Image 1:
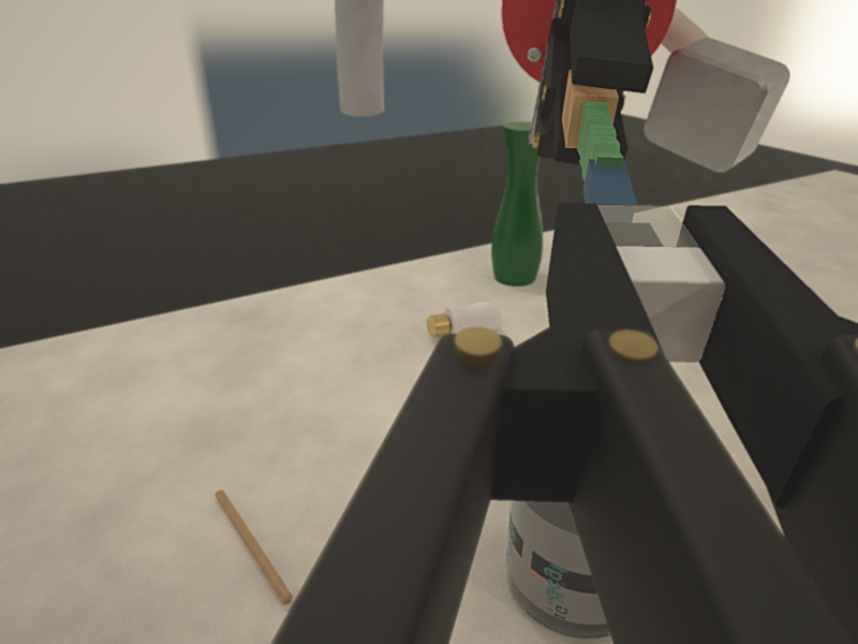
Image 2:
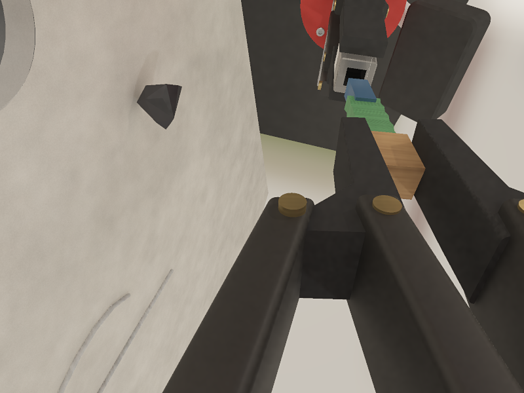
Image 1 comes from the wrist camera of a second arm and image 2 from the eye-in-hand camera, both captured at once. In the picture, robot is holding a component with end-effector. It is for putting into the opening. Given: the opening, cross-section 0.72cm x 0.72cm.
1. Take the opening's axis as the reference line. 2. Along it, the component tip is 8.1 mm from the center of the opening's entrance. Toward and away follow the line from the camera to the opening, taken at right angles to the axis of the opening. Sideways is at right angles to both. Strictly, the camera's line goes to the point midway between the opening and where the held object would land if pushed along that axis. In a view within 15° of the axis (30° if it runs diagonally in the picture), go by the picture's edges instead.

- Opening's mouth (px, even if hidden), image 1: (623, 241)
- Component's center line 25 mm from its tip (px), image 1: (598, 155)
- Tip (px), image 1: (613, 220)
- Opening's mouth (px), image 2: (354, 77)

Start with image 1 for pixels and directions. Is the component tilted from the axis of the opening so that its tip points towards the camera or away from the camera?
Away

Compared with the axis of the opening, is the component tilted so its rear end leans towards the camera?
Yes
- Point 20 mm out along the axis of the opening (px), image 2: (356, 103)
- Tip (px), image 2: (355, 87)

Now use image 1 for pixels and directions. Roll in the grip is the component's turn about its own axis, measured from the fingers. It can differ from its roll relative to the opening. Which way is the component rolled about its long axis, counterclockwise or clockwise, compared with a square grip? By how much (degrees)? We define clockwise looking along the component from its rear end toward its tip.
4° clockwise
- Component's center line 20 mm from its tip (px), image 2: (365, 113)
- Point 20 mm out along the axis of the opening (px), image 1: (600, 193)

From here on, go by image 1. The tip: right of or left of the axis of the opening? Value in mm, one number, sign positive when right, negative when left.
0.1

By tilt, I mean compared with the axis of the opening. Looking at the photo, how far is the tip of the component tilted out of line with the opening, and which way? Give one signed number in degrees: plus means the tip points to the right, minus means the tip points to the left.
-7°

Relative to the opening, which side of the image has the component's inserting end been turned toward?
Left
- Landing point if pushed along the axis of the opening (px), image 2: (355, 77)
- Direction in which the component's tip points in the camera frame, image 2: [0.03, -0.64, 0.77]

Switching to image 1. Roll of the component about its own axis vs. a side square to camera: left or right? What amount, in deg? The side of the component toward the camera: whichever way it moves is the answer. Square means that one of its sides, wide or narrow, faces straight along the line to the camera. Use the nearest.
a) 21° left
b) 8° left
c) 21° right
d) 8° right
c
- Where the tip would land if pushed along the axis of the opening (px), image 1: (623, 241)
